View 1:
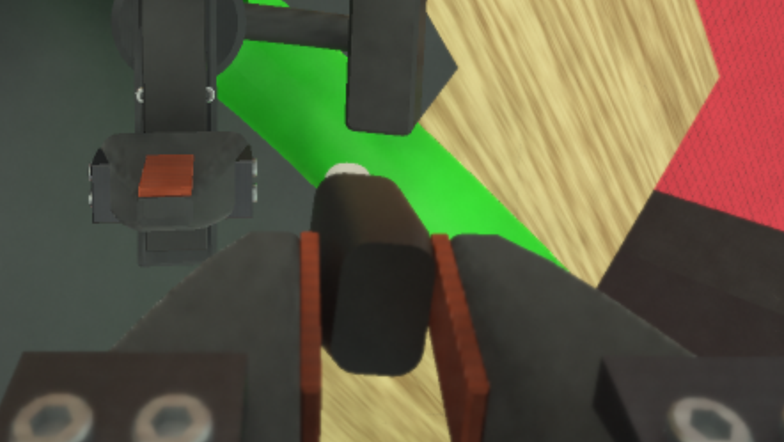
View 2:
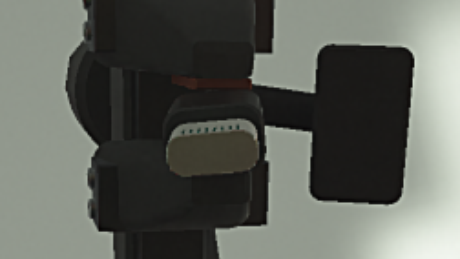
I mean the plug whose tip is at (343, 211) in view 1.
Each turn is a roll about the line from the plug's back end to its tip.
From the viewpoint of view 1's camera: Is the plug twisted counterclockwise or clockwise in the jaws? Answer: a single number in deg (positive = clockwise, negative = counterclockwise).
6

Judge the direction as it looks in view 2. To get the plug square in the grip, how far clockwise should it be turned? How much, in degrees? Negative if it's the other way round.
6

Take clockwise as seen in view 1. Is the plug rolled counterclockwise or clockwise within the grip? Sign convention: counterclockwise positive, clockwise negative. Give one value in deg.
-6

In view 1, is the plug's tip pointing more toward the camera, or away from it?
Away

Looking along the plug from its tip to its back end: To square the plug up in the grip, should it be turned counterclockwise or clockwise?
Clockwise
